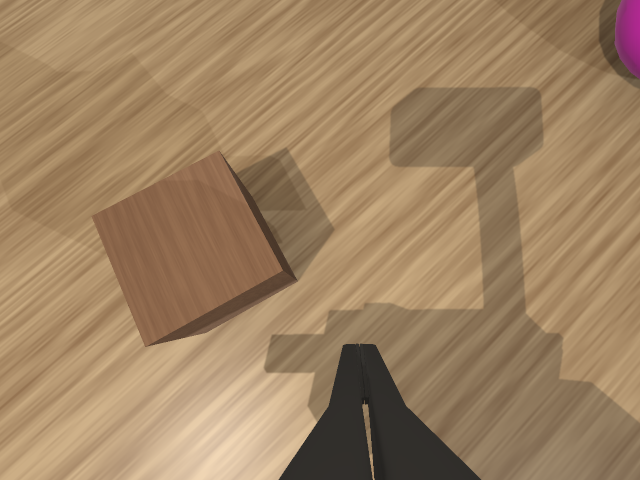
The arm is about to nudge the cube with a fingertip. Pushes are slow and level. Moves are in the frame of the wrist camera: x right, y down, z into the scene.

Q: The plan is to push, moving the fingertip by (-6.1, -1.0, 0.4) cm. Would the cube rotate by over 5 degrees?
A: Yes
